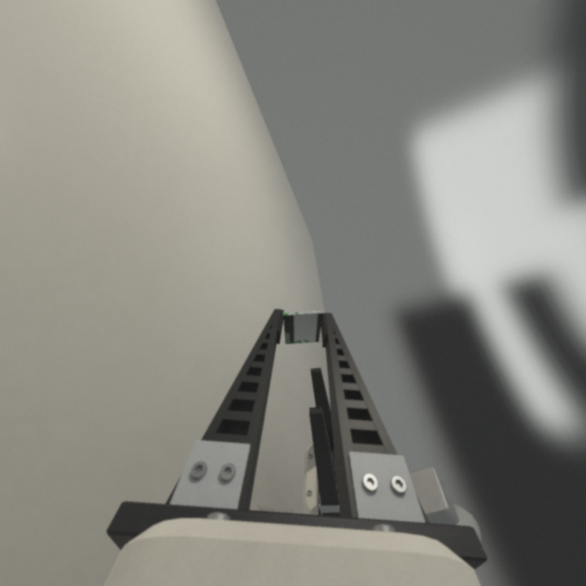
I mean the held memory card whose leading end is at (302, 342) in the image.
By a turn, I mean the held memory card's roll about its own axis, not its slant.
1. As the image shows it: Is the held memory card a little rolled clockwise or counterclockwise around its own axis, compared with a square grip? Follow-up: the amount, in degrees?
Counterclockwise, 7.7°

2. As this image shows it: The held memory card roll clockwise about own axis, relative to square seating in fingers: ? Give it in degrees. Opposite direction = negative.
-7.7
